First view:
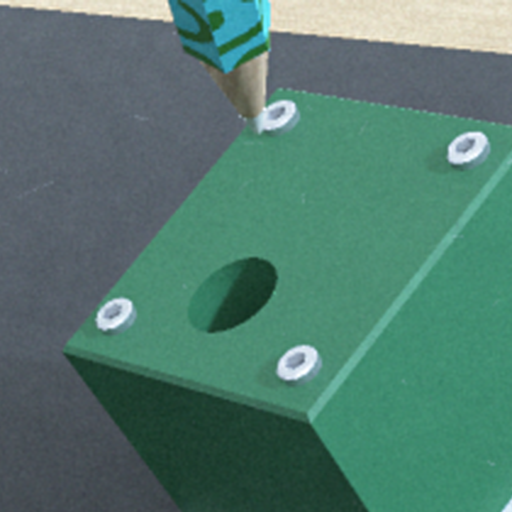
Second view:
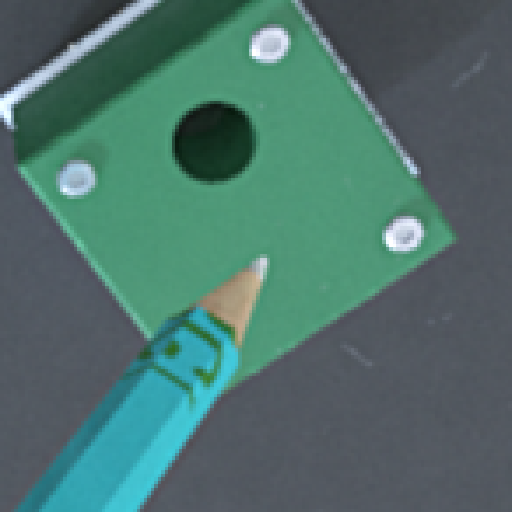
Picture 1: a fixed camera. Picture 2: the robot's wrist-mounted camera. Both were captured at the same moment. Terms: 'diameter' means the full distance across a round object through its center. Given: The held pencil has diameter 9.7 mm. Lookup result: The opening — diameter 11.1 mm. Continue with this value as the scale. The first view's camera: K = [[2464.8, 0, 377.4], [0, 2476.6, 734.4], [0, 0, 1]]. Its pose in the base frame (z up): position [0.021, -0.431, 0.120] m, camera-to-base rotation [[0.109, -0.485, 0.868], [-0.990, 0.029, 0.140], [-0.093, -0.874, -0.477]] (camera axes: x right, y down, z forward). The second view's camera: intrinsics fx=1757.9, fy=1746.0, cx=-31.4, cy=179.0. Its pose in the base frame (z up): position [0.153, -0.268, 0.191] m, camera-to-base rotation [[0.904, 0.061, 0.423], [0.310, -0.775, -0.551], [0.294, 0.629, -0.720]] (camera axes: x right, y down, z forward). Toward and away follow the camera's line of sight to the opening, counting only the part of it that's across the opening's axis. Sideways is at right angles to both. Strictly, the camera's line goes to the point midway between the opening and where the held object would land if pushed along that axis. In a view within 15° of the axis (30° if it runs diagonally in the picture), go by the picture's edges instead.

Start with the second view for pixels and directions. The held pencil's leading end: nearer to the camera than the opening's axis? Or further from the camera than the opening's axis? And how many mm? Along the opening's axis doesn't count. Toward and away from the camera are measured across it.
12 mm further
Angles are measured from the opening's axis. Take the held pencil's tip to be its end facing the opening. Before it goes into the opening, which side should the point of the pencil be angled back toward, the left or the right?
It should be angled back toward the left.
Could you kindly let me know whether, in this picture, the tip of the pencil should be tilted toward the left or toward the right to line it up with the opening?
The tip should be tilted toward the left.
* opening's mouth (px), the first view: (232, 294)
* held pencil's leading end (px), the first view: (257, 129)
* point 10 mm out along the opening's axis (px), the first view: (188, 229)
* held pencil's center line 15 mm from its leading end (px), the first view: (236, 57)
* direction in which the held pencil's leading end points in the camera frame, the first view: [0.10, 0.25, 0.96]
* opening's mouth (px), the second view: (214, 142)
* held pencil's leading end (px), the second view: (263, 260)
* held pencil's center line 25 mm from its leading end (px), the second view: (187, 362)
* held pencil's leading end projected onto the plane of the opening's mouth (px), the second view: (246, 225)
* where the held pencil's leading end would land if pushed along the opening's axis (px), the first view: (313, 221)
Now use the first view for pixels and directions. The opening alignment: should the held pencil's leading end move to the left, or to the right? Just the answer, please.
left
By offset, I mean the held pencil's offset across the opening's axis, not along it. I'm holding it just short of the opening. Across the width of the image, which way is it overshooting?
To the right.
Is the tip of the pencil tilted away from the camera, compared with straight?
Yes
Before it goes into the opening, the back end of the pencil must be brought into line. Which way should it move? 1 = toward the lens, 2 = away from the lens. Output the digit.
2
